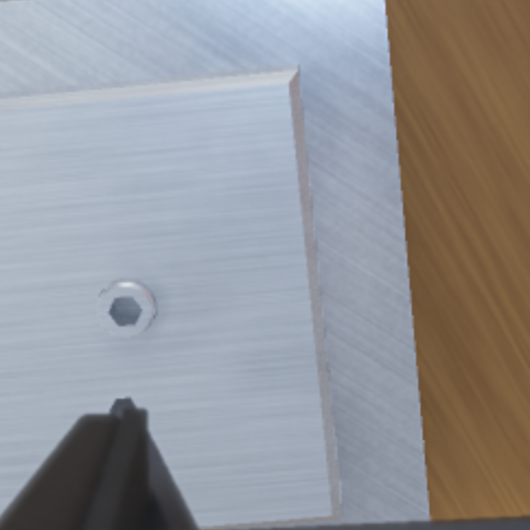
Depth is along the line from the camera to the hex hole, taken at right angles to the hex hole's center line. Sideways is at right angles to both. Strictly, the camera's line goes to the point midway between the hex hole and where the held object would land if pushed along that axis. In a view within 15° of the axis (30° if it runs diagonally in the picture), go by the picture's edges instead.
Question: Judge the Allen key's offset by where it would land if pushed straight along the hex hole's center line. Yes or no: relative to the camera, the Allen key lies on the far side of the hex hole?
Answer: Yes
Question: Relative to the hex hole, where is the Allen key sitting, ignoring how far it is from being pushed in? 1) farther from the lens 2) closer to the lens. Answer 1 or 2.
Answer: 1
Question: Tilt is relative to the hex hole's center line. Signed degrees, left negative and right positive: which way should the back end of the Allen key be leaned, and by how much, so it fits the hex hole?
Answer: -4°
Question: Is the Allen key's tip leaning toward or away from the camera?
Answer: It's leaning away from the camera.
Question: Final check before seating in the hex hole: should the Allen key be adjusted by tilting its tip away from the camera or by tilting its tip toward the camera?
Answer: It should be adjusted by tilting its tip 18° toward the camera.
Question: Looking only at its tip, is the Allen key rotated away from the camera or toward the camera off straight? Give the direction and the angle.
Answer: Away from the camera, 18°
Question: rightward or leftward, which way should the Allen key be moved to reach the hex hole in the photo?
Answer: leftward
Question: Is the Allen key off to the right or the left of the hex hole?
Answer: It's off to the right.
